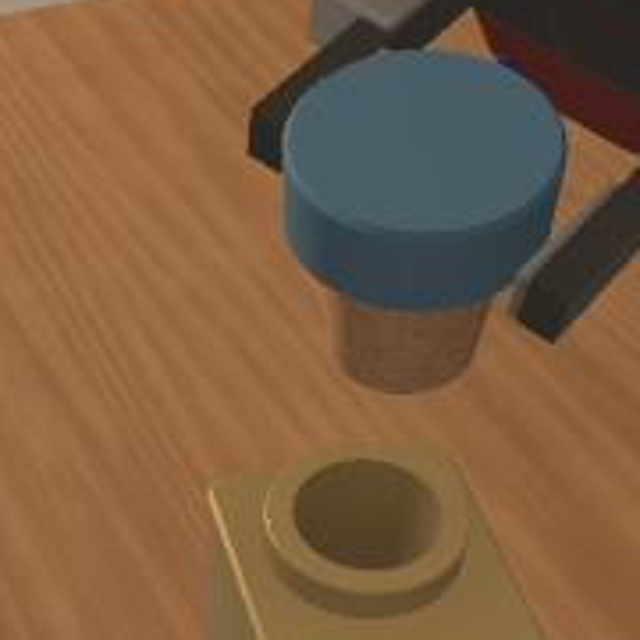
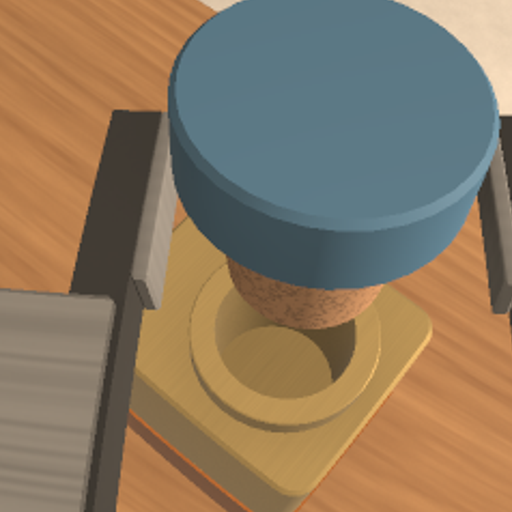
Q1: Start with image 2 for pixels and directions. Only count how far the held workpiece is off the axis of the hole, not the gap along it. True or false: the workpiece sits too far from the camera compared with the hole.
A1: False
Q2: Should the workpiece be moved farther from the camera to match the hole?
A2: Yes
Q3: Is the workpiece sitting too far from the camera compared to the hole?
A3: No
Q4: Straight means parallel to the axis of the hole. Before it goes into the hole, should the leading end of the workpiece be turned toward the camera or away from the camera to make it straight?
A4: away
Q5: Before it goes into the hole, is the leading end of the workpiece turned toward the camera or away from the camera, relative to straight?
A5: toward
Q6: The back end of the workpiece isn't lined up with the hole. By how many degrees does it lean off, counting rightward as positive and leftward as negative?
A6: -2°
